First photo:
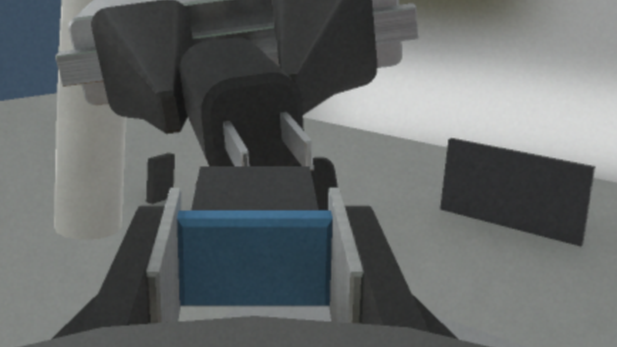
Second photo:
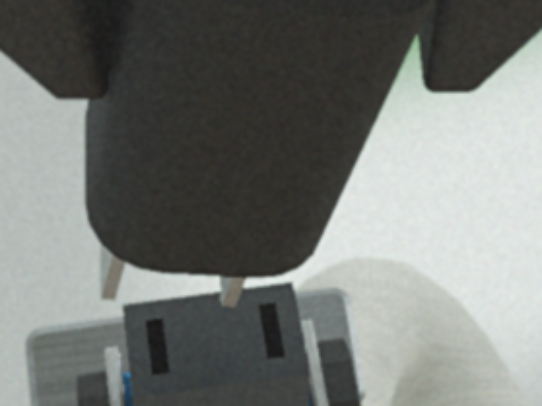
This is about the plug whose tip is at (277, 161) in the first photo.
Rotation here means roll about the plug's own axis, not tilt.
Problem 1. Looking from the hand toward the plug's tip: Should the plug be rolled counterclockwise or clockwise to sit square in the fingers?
clockwise

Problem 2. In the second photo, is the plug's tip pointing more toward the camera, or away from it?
away
